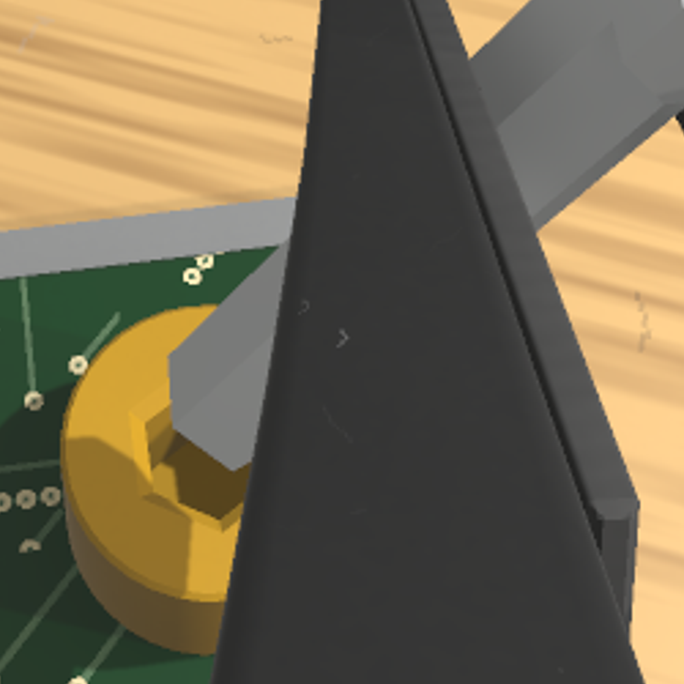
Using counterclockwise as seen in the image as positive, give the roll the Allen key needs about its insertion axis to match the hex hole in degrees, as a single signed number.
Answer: 4

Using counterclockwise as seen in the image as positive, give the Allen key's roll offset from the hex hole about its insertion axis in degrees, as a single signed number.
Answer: -4

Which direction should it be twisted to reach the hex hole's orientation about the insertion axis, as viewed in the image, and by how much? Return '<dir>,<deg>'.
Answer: counterclockwise,4

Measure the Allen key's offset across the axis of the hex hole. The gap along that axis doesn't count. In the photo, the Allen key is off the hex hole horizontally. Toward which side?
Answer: The right side

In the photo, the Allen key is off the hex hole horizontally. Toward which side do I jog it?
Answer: The left side

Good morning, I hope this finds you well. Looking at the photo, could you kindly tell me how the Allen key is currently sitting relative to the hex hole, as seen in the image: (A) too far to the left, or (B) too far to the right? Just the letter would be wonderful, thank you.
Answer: B

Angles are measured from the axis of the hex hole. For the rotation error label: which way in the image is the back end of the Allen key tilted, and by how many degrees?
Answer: Right, 25°

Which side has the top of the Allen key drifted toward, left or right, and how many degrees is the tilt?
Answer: Right, 25°

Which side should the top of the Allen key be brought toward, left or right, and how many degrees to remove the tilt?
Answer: Left, 25°

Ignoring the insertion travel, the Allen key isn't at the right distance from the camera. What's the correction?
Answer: Move it farther from the camera.

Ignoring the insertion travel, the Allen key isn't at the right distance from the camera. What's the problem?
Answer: It's too close to the camera.

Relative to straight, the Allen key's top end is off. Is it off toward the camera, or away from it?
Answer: away

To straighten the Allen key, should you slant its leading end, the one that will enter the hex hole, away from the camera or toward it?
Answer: away
